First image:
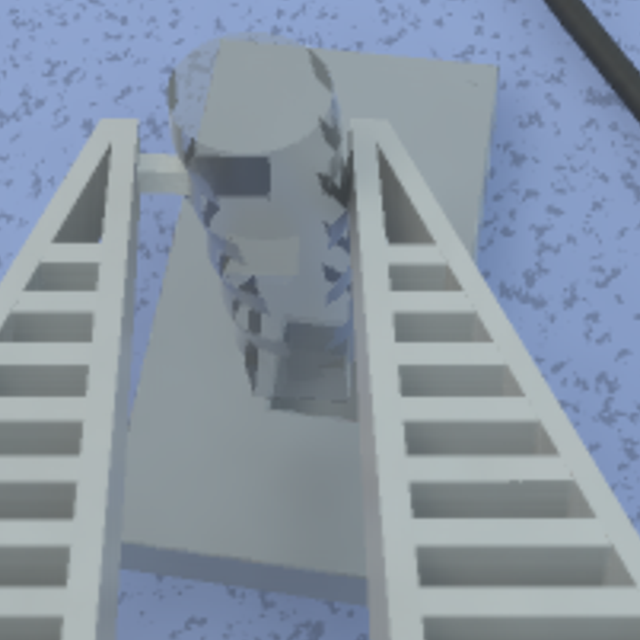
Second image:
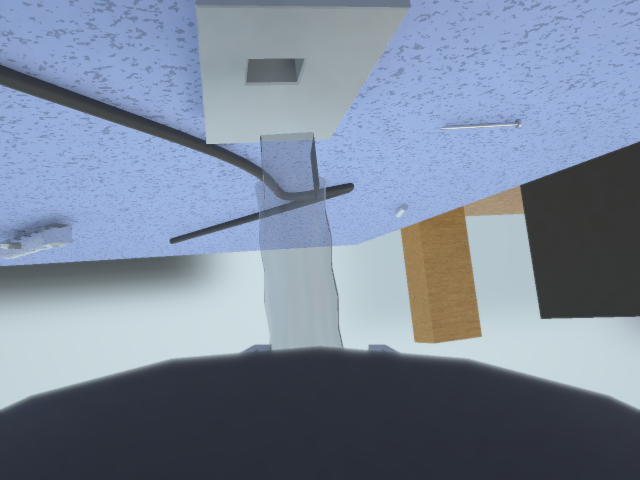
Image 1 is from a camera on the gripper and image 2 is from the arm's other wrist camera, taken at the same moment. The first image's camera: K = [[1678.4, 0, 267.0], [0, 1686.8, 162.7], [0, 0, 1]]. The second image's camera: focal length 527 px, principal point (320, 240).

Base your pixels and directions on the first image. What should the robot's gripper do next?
Swing the held insert's back end 6.0° to the far side, pivoting on its tip. Twist it 5.2° clockwise, as seen from its back end. Move the held insert 2.4 mm right and 8.2 mm to the far side. Then slide it straight in.
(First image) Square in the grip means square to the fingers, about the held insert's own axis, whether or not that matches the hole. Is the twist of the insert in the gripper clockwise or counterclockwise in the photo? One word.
clockwise
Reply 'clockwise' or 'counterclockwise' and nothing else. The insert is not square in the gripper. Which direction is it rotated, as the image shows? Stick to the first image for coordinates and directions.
clockwise
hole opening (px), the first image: (326, 368)
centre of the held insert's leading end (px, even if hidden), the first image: (306, 355)
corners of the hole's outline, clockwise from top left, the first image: (286, 319), (381, 330), (366, 420), (269, 407)
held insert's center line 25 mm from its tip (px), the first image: (290, 282)
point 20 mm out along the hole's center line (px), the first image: (316, 303)
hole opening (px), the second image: (274, 72)
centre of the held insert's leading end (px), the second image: (286, 144)
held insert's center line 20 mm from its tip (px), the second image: (294, 225)
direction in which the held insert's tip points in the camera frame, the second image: [-0.11, -0.97, 0.23]
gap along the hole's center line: 22.0 mm
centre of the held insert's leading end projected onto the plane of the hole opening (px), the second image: (277, 56)
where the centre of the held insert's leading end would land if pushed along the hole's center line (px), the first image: (317, 423)
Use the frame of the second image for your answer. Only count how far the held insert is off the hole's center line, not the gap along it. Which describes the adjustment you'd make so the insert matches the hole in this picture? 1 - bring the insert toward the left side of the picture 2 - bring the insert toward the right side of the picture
1
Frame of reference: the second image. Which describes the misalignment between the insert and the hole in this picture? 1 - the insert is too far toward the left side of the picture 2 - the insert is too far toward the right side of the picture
2
